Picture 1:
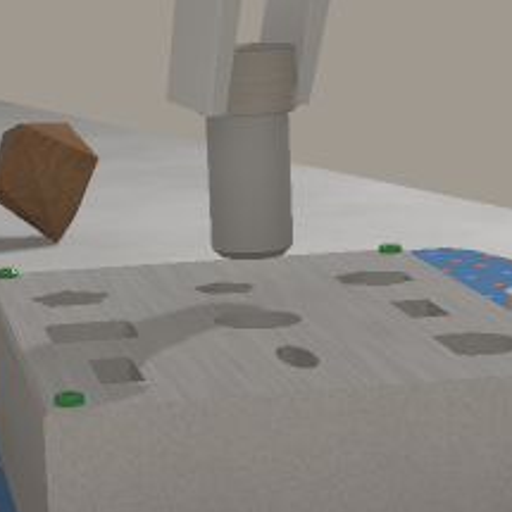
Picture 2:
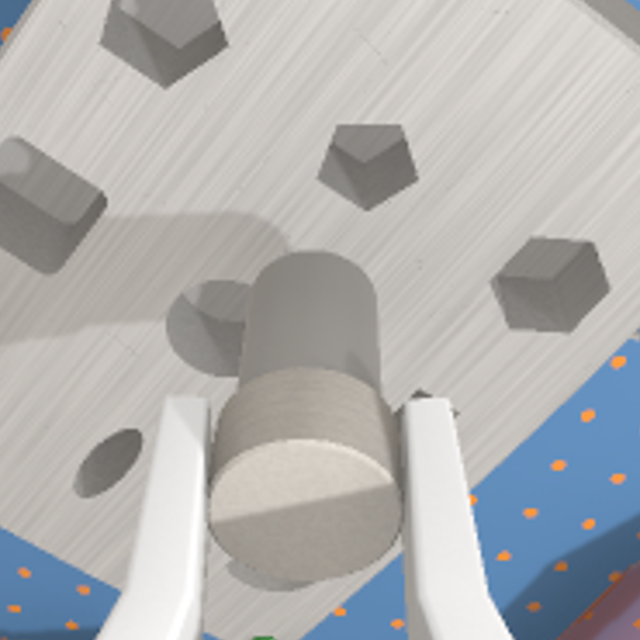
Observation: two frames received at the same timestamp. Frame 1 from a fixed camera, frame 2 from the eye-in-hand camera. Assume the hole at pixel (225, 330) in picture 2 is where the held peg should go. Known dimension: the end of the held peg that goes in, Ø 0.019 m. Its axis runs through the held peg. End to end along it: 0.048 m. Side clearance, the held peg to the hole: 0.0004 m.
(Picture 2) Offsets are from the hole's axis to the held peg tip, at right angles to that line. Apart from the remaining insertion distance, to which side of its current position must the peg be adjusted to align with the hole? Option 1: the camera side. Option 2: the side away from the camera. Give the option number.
2

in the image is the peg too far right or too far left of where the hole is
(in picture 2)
too far right

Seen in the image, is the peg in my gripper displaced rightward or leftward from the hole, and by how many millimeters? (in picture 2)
Rightward, 13.2 mm

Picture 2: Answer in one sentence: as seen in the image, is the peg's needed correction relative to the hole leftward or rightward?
Its needed correction is leftward.
